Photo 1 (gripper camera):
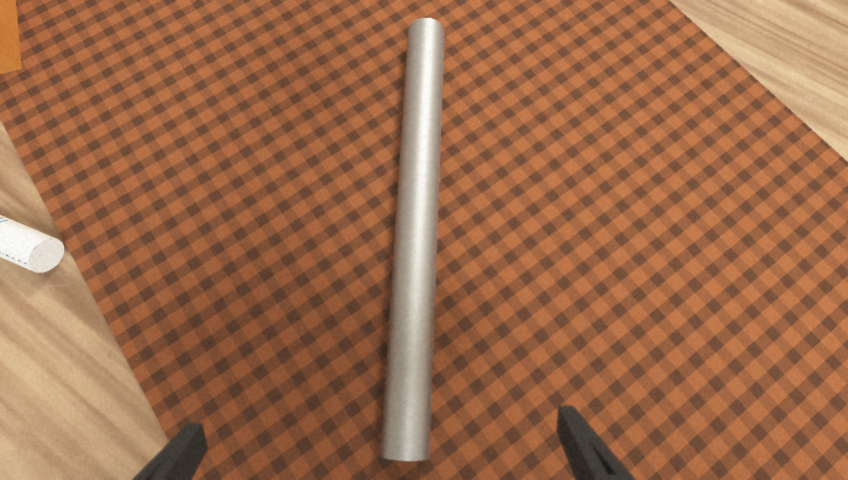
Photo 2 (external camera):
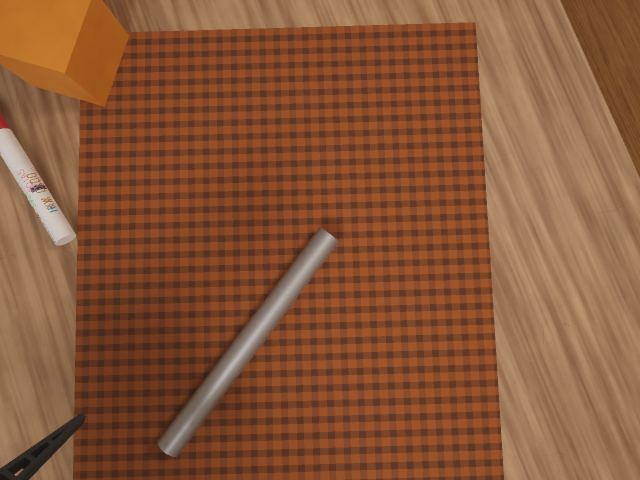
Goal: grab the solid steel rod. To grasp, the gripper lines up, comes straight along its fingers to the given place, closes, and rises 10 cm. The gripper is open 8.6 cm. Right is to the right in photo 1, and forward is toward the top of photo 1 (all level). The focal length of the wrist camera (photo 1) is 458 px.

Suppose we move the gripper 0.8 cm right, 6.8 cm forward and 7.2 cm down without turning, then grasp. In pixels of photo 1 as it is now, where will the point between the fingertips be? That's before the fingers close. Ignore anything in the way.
(419, 244)

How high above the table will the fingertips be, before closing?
0.9 cm

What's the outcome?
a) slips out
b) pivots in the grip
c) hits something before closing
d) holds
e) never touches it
d

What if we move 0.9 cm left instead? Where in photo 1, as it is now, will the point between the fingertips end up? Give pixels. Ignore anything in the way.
(345, 427)

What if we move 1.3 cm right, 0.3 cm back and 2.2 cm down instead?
(434, 432)

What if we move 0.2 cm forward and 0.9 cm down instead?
(385, 414)

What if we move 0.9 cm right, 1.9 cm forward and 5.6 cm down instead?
(418, 358)

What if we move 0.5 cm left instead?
(362, 427)

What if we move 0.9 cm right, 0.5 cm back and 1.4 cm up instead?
(418, 457)

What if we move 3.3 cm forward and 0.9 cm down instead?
(388, 300)

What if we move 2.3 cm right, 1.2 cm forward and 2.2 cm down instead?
(465, 376)
